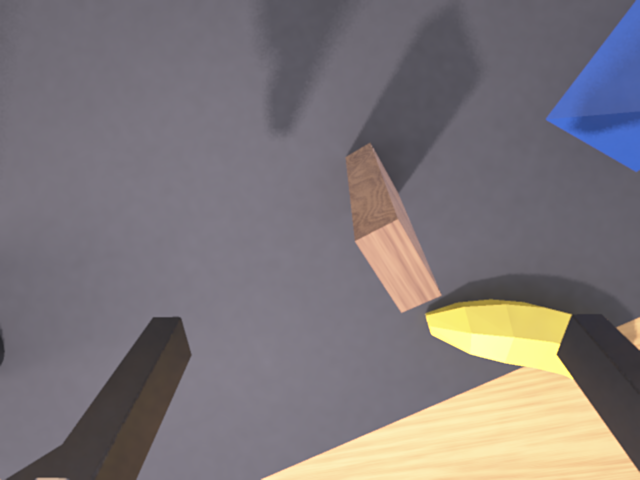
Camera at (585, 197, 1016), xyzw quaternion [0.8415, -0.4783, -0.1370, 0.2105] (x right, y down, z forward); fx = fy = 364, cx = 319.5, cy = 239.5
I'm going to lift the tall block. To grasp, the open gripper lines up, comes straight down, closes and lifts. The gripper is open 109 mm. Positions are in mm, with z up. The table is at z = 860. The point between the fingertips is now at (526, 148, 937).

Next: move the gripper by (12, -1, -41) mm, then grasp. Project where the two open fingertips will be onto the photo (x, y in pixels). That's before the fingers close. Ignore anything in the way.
(237, 240) and (528, 236)

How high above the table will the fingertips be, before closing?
36 mm

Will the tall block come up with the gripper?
Yes.

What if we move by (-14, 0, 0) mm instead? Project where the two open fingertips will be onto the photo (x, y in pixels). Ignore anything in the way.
(171, 365) and (526, 365)

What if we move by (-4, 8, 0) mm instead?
(157, 335) and (532, 334)
